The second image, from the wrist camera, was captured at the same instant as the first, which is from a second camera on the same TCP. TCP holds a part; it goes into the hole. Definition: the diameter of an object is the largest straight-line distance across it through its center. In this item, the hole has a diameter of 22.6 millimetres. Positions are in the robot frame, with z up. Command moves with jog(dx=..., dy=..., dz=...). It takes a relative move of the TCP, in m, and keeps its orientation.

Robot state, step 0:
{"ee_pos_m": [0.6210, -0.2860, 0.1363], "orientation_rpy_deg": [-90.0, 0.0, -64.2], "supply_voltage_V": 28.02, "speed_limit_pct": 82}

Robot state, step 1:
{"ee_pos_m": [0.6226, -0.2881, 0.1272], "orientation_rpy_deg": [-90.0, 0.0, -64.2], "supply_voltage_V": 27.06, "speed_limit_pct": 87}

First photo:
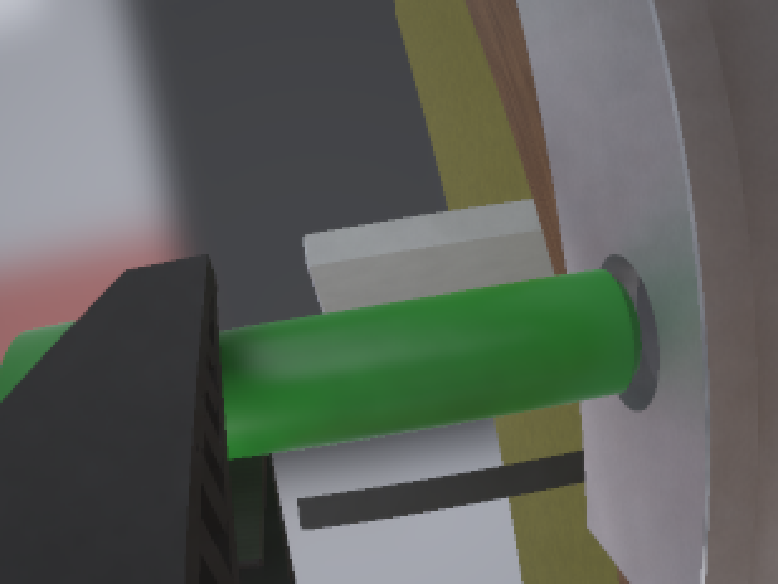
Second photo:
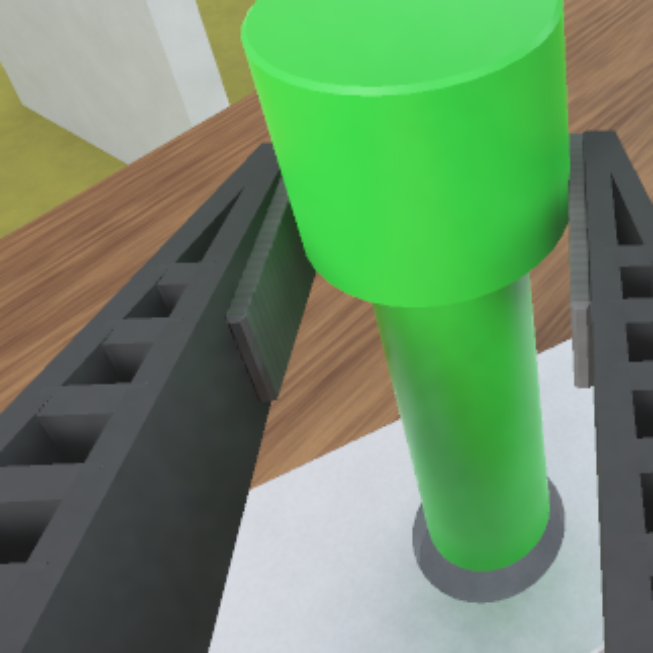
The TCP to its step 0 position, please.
jog(dx=-0.0016, dy=0.0021, dz=0.0091)
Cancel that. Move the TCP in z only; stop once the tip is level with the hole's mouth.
jog(dx=0.0000, dy=0.0000, dz=-0.0002)
